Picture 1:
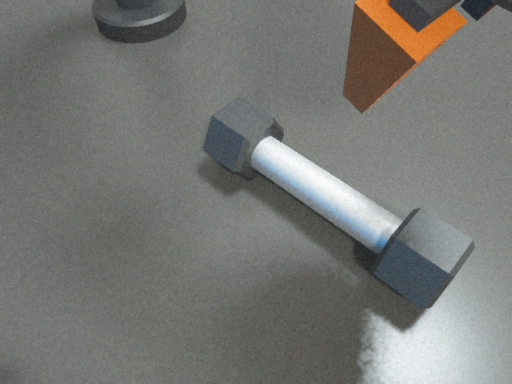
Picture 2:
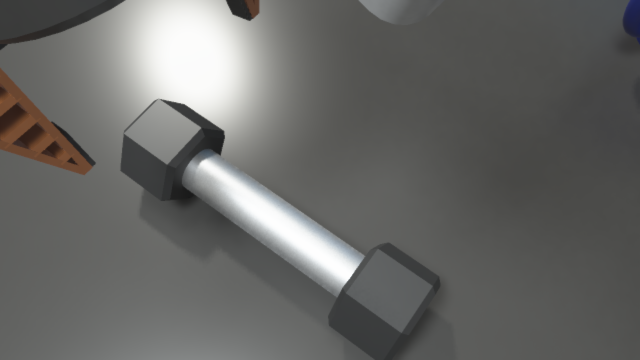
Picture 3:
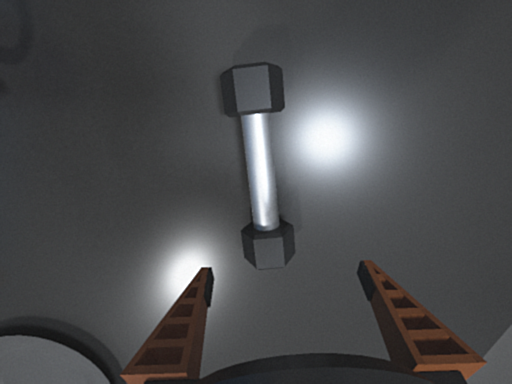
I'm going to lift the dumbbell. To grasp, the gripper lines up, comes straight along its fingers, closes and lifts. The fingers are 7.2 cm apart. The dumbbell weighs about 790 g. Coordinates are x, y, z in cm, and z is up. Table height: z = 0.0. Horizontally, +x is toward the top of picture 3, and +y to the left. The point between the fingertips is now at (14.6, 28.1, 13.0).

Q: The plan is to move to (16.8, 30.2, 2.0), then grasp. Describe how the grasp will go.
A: It's held firmly, and lifts cleanly.

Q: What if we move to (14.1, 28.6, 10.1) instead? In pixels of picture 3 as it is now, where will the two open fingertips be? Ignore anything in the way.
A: (212, 252) and (330, 247)

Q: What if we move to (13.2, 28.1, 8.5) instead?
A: (225, 251) and (330, 247)
